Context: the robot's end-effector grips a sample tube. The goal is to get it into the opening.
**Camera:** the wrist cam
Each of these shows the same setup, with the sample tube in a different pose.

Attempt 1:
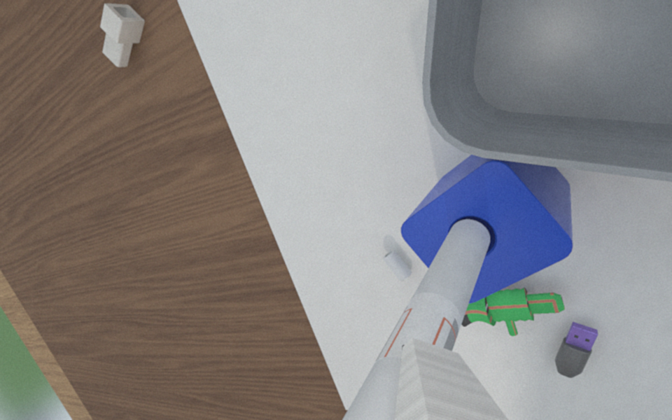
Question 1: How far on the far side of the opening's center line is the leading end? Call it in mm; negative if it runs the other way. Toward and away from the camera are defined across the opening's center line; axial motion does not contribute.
0

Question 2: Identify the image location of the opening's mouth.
(471, 237)

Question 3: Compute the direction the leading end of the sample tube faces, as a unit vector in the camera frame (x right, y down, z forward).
[0.46, -0.37, 0.81]

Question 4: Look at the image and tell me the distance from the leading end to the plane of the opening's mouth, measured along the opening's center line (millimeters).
0 mm

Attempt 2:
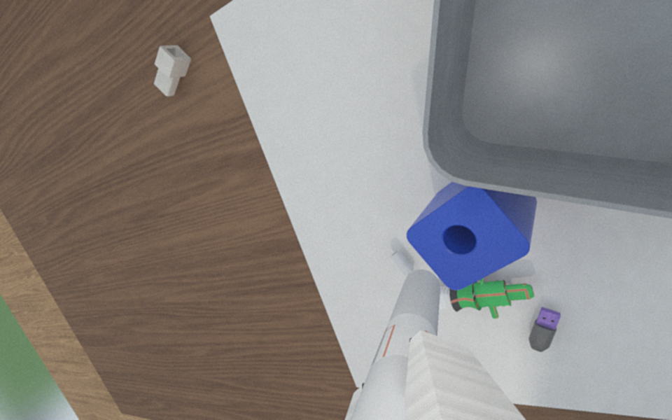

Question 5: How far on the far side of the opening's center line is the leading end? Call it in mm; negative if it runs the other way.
-1

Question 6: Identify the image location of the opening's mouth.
(458, 240)

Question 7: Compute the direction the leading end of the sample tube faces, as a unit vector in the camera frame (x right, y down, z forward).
[0.27, -0.10, 0.96]

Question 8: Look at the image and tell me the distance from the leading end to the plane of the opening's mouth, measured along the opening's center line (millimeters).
53 mm

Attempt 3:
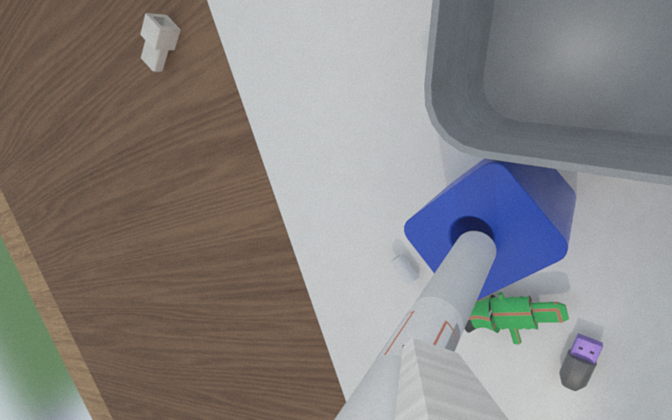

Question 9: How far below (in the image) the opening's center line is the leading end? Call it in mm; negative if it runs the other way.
2

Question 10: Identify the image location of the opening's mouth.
(470, 237)

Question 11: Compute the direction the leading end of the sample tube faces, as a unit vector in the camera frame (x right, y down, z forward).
[0.50, -0.31, 0.81]

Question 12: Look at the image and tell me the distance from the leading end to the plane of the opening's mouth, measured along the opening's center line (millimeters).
5 mm
